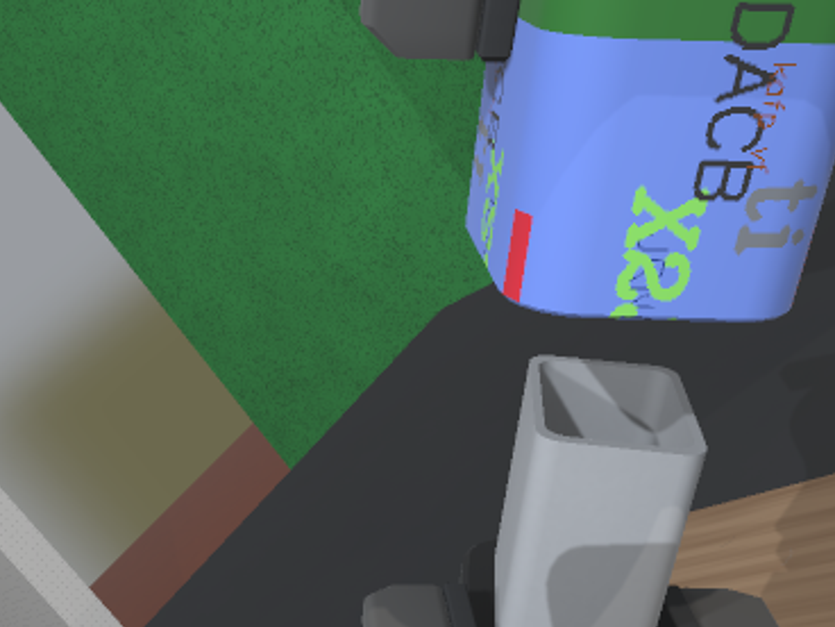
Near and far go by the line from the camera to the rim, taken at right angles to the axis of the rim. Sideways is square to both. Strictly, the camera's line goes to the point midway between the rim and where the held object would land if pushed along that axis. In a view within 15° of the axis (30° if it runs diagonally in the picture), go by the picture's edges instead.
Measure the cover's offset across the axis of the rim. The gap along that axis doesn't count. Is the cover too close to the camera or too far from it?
Too close

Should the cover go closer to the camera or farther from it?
Farther

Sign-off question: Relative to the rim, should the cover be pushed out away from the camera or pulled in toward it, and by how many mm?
Out away from the camera, 11 mm

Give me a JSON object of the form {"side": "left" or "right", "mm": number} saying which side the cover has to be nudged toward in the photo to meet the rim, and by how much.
{"side": "right", "mm": 2}

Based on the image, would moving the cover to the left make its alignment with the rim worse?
Yes

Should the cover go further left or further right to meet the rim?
right
